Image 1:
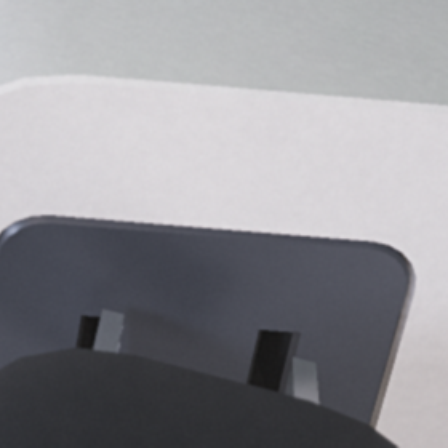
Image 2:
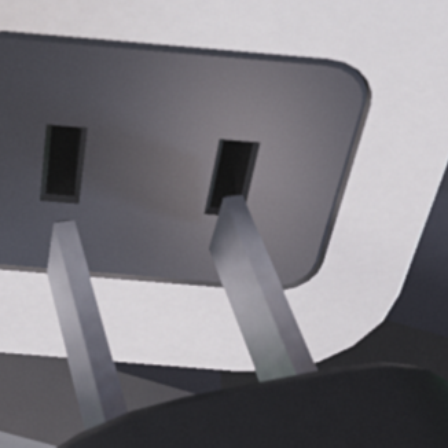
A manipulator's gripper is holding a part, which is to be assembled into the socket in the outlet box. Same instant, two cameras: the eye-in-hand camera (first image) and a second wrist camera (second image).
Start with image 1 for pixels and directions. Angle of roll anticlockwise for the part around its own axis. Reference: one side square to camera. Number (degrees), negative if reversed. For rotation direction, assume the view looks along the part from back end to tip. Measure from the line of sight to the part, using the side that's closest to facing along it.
-5
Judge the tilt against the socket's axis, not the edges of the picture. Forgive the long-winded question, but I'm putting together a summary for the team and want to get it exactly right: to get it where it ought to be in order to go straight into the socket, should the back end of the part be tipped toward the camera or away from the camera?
Away
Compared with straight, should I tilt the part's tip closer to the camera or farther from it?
Closer to the camera.
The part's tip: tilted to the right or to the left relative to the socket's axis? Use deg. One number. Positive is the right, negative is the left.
12
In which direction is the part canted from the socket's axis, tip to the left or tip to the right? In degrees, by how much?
12 degrees right
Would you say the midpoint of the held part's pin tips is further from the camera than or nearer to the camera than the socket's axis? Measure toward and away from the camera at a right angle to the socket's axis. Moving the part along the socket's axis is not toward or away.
Nearer
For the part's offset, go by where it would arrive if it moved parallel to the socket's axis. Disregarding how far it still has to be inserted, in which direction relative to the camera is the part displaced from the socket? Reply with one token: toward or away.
toward
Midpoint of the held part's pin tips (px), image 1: (199, 373)
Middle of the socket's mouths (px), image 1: (182, 367)
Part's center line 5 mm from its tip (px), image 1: (196, 417)
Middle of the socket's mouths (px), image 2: (147, 172)
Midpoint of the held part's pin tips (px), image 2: (143, 230)
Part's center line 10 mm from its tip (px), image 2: (184, 355)
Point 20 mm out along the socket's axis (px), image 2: (154, 414)
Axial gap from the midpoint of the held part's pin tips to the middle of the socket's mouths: 3.4 mm
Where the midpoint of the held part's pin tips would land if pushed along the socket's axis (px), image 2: (142, 197)
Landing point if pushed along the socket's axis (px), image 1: (189, 338)
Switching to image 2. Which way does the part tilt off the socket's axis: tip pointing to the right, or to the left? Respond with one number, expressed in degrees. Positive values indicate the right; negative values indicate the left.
-15
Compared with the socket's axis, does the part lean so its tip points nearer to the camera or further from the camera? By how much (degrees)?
10 degrees nearer
